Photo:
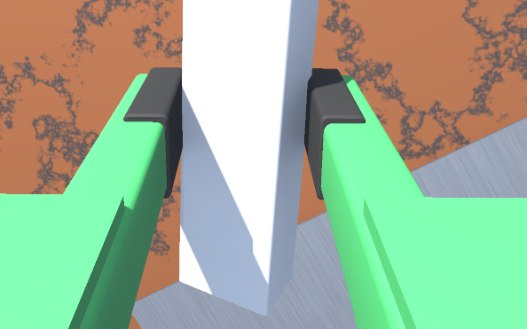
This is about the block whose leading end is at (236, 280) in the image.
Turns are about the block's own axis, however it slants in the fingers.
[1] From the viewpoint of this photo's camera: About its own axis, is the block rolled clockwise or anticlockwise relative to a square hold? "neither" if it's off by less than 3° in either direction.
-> Clockwise
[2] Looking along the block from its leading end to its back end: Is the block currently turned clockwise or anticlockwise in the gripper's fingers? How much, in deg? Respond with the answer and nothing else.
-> Anticlockwise, 27°
